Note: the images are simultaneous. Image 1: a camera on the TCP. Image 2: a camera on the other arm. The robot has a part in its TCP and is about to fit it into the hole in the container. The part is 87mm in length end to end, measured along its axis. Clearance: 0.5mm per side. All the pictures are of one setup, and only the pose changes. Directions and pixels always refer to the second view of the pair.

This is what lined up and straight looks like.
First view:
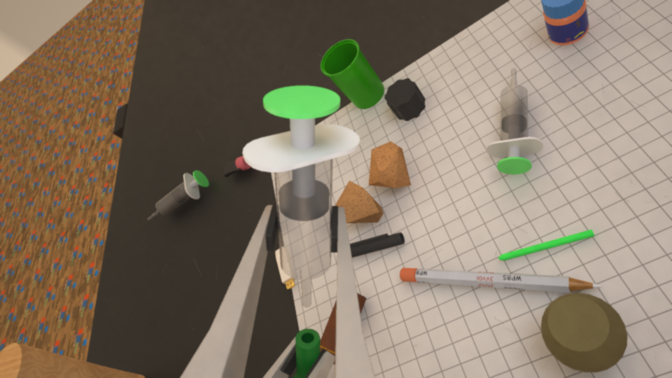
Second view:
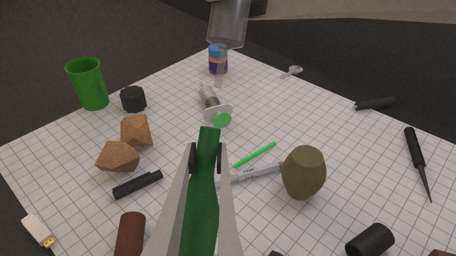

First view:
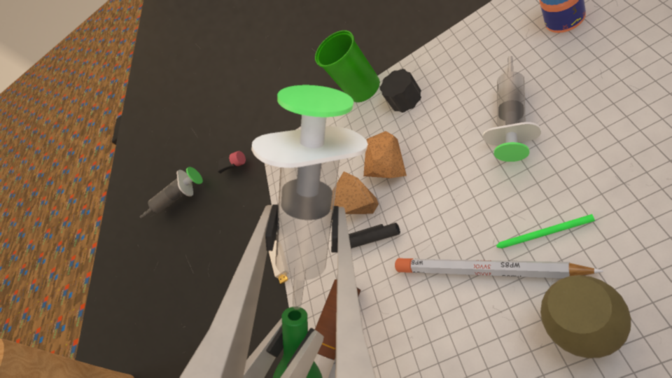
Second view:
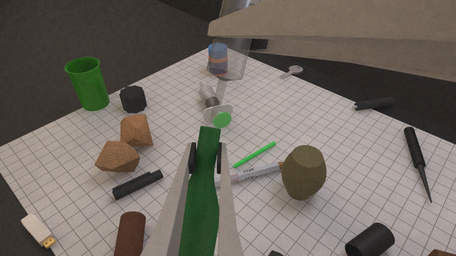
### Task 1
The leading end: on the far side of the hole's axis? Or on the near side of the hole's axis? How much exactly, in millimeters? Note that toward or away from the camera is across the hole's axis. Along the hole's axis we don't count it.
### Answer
Far side, 0.7 mm
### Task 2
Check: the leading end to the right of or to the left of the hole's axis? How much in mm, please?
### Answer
Right, 0.8 mm
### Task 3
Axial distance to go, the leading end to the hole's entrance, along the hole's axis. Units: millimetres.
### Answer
5.4 mm

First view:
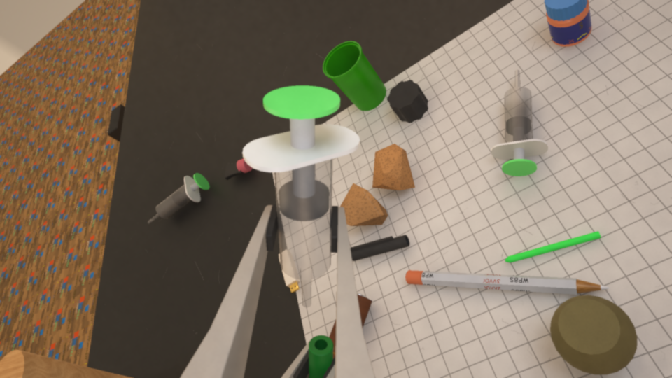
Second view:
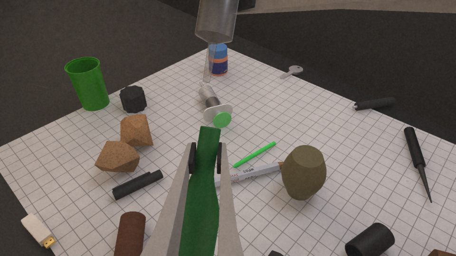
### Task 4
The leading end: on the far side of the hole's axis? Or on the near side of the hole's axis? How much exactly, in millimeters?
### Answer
Near side, 1.7 mm
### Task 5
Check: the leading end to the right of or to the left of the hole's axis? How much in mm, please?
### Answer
Left, 6.0 mm
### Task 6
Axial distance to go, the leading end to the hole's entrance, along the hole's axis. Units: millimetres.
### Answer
22.0 mm

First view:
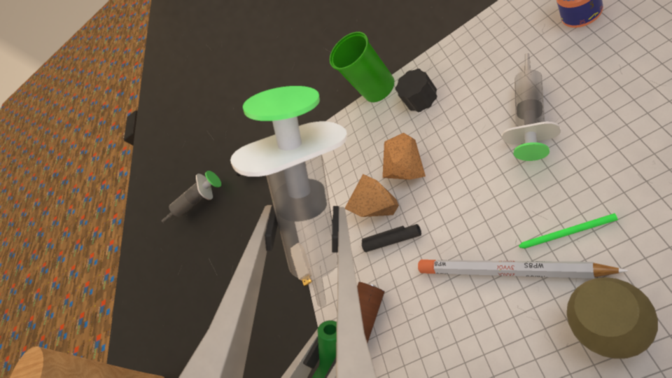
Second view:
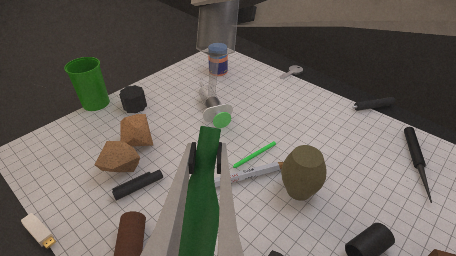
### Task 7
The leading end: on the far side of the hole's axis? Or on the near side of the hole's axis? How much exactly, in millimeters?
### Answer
Near side, 1.7 mm
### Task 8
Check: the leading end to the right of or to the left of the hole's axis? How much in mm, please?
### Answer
Left, 2.3 mm
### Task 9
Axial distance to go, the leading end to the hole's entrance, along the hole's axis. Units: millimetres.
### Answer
15.5 mm
